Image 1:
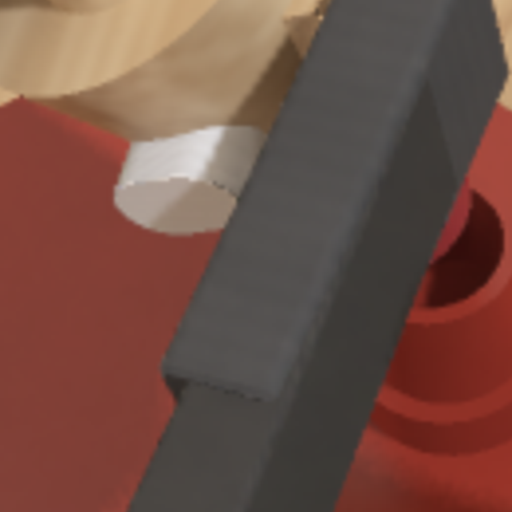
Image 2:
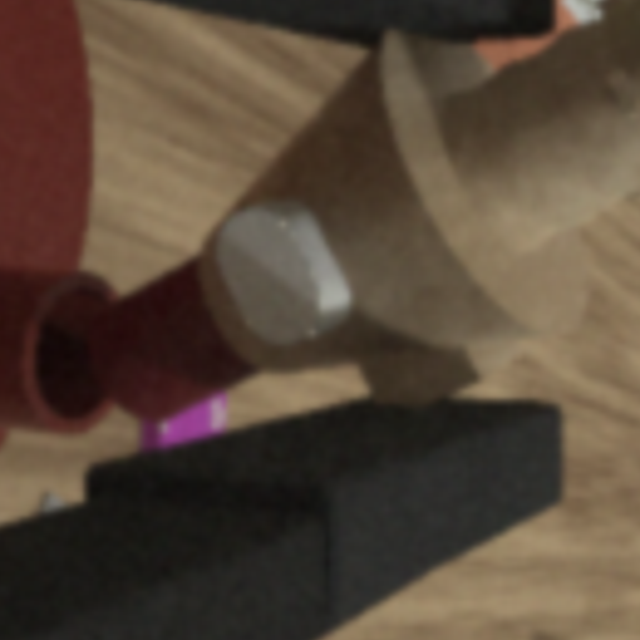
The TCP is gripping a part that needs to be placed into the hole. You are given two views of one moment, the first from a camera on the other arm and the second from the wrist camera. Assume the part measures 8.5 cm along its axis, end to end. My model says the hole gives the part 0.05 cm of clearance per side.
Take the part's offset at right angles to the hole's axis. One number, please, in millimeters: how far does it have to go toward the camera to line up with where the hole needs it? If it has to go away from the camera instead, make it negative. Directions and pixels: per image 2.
-2.4 mm
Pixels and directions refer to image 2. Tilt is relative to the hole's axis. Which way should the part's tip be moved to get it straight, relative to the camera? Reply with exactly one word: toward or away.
toward
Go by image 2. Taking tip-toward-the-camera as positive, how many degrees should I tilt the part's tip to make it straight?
7 degrees
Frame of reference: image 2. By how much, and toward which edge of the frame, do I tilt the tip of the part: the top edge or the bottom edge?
26° toward the top edge
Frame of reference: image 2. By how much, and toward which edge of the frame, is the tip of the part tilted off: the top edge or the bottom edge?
26° toward the bottom edge
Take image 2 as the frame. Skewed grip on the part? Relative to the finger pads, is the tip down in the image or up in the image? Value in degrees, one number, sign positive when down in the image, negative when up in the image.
25
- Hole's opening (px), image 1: [431, 243]
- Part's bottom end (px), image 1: [413, 220]
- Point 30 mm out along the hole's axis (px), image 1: [391, 71]
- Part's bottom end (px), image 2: [135, 364]
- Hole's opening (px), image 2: [79, 353]
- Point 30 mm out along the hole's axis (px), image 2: [335, 374]
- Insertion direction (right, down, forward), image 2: [-0.91, -0.03, 0.40]
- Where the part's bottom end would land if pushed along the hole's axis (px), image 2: [63, 358]
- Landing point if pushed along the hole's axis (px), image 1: [424, 266]
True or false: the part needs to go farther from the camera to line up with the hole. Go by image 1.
True
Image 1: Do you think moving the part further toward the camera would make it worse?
Yes
